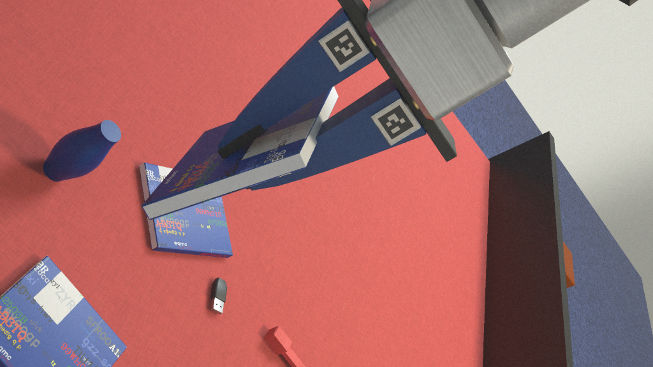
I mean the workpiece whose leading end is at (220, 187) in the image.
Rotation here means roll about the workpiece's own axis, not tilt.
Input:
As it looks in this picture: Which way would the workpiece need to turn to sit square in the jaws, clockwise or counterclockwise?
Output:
counterclockwise

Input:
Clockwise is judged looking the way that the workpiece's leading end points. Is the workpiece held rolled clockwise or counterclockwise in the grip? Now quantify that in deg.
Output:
counterclockwise, 12.0°

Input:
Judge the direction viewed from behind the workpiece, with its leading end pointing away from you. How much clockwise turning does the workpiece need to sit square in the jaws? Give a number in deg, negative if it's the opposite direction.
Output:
12.0

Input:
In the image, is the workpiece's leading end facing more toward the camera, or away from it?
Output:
toward
